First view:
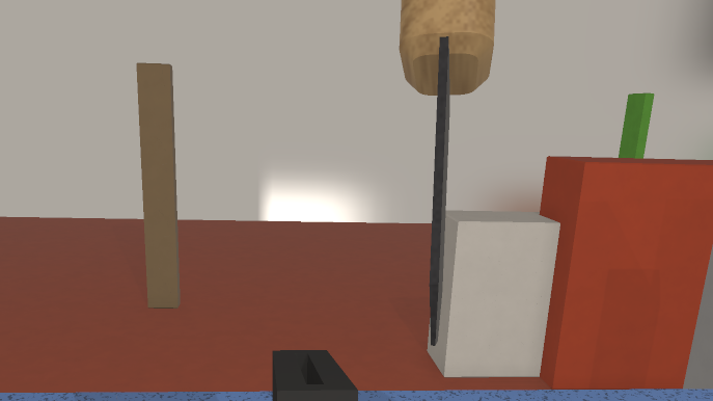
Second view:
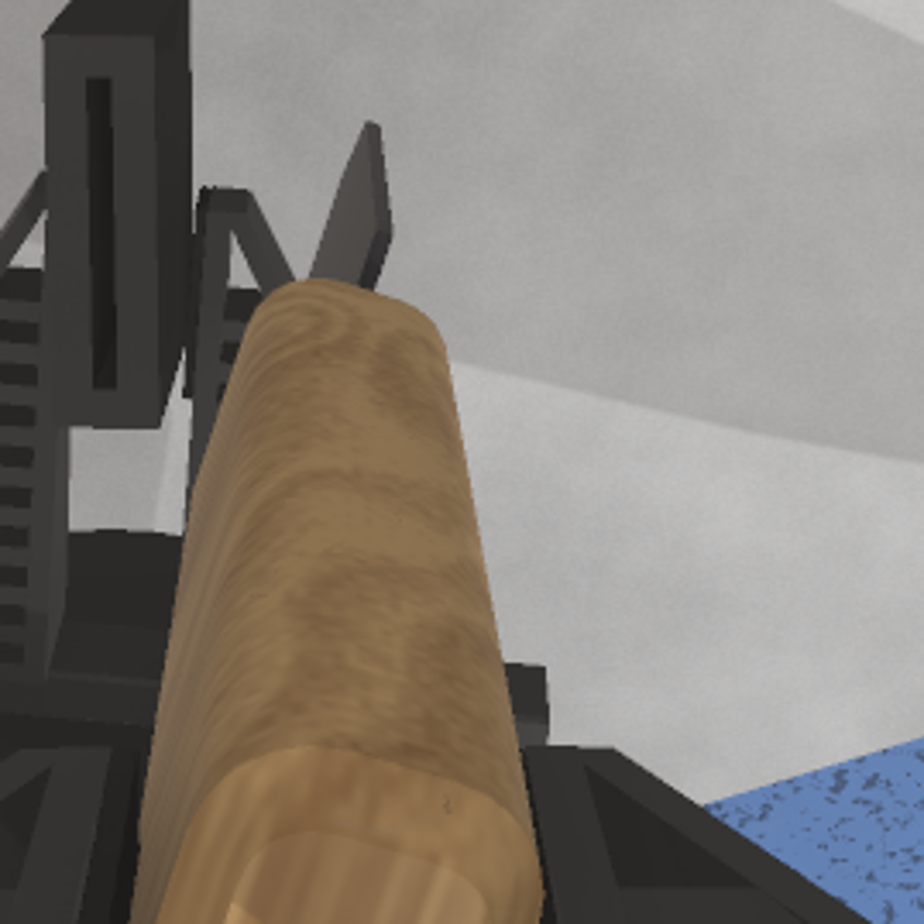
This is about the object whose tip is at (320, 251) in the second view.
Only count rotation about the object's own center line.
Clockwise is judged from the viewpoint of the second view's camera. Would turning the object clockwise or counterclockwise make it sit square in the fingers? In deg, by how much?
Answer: Counterclockwise, 18°

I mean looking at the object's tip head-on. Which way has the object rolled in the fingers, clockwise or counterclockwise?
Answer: Counterclockwise

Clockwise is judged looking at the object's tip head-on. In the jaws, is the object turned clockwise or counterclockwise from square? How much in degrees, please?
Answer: Counterclockwise, 18°

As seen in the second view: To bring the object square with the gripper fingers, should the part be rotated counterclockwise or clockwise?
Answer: Counterclockwise
